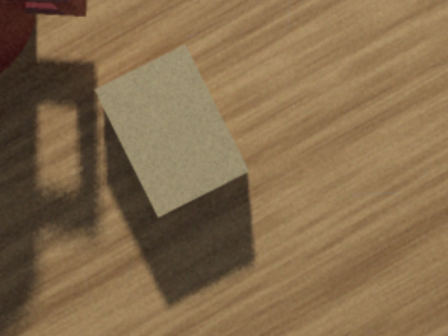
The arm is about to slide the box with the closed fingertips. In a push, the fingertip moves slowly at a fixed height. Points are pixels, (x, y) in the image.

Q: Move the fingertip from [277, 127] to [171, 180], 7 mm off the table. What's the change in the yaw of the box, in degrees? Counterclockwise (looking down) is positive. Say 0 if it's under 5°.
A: -53
